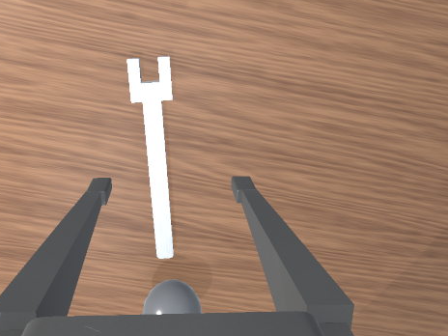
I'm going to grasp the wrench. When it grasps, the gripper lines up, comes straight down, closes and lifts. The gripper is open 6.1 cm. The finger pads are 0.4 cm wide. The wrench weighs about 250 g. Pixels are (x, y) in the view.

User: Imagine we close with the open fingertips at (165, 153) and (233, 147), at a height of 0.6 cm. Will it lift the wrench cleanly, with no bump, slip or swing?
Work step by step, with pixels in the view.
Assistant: Way in: a finger hits the wrench at (164, 152).
Answer: No.
